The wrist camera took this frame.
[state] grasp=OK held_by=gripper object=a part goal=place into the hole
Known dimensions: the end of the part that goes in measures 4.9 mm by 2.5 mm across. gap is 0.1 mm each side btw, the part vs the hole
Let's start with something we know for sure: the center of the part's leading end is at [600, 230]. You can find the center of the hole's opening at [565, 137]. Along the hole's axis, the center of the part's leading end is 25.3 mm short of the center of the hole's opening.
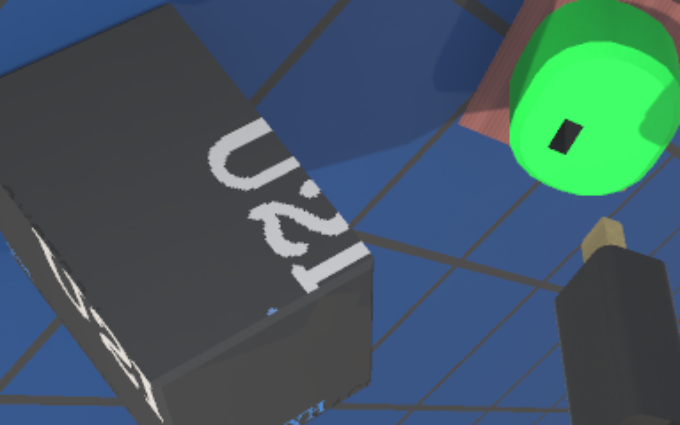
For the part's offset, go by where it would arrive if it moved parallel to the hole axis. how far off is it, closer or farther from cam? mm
closer, 6.5 mm
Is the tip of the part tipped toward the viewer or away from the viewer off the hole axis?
Toward
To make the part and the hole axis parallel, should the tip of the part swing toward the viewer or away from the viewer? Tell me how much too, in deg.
Away, 6°
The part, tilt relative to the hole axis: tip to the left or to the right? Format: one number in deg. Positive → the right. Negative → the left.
-5
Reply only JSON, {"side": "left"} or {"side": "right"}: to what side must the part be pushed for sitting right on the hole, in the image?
{"side": "left"}
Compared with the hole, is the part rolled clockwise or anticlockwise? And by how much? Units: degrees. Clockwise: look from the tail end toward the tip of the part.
Clockwise, 3°
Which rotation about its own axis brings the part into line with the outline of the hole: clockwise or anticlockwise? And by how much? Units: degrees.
Anticlockwise, 3°
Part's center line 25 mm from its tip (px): [631, 410]
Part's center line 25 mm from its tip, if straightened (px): [610, 396]
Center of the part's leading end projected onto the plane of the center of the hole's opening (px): [592, 93]
